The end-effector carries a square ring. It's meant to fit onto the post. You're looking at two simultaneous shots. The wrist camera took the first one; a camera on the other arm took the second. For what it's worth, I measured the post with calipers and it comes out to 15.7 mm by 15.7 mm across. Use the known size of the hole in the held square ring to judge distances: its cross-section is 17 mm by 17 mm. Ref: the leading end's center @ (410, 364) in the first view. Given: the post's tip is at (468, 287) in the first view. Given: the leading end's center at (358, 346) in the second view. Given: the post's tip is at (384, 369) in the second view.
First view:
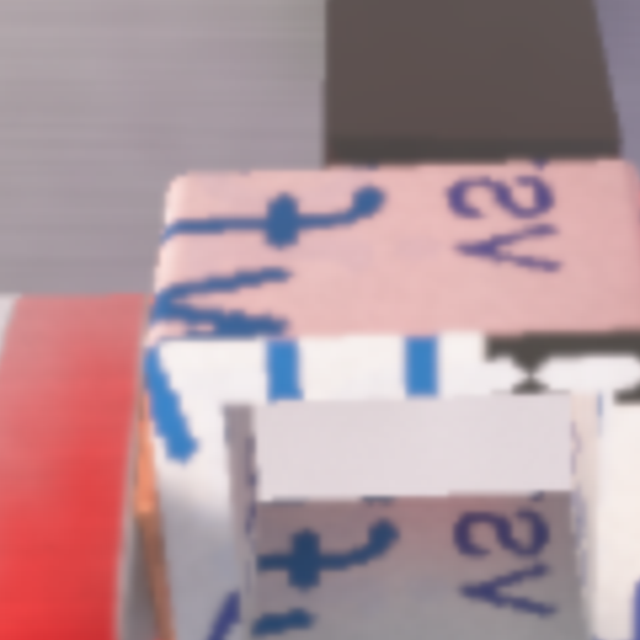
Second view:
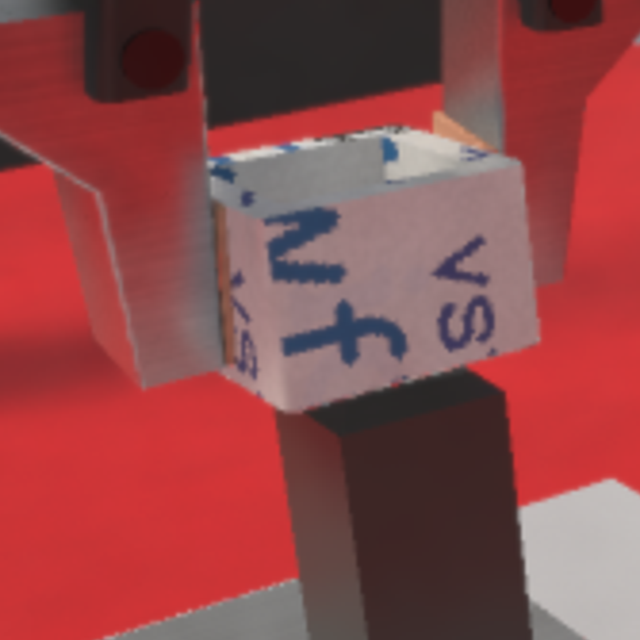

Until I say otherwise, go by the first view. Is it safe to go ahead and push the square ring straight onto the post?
Not yet. Roll the square ring 3° clockwise, as seen from its tail end. Move the square ring 3 mm right and 2 mm toward the camera. Then guide it straight on.
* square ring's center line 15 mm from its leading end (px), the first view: (416, 534)
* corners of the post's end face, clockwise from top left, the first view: (360, 188), (584, 191), (570, 380), (358, 378)
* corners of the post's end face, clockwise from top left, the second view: (297, 369), (416, 339), (472, 370), (348, 403)
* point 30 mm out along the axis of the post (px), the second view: (340, 37)
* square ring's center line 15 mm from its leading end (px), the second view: (335, 179)
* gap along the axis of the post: 4 mm
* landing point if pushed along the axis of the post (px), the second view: (363, 385)
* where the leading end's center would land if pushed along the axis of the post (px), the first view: (409, 328)
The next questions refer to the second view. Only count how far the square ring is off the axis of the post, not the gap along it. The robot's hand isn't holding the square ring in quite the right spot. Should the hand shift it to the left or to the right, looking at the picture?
It should shift it to the right.
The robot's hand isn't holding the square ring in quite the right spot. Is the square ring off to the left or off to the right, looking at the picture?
It's off to the left.
